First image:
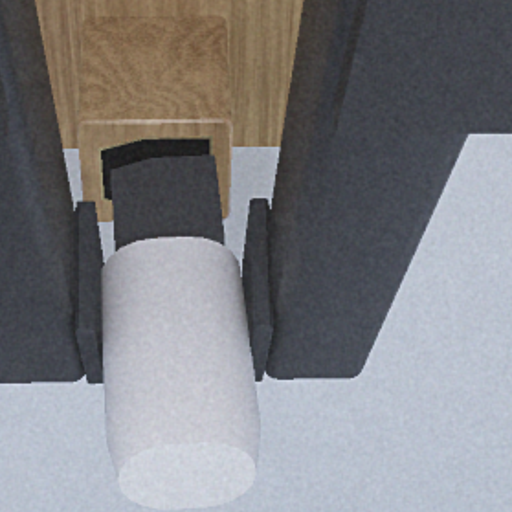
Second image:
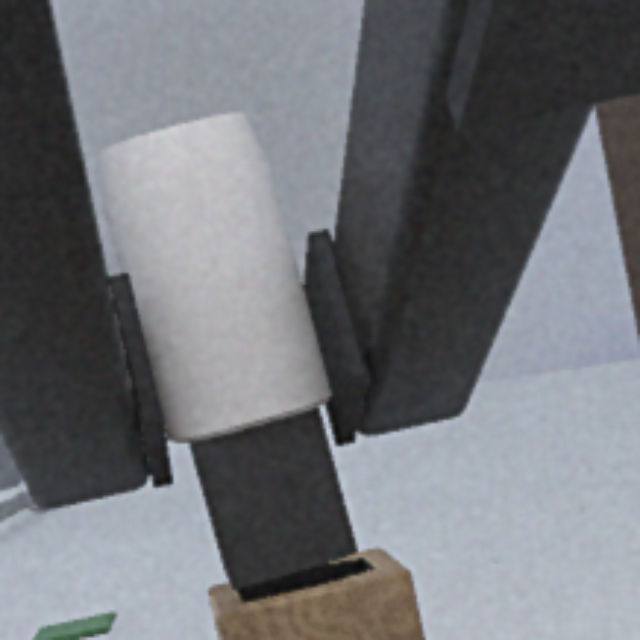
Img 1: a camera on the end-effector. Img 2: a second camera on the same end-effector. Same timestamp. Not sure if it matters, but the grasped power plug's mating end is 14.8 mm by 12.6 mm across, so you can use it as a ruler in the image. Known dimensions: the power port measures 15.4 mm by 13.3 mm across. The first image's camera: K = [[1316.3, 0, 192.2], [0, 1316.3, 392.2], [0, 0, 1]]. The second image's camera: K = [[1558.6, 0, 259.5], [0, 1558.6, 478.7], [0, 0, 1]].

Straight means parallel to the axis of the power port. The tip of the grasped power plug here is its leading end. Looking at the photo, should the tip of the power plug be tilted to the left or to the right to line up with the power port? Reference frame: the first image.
To the right.
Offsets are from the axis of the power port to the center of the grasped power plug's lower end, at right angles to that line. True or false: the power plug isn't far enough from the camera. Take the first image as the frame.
False
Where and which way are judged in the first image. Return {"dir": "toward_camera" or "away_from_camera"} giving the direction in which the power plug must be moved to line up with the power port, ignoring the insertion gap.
{"dir": "toward_camera"}
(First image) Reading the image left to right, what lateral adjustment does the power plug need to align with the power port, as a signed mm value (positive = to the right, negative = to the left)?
-1.0 mm
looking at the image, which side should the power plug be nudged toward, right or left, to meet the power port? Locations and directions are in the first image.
left
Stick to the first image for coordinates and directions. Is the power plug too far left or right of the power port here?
right
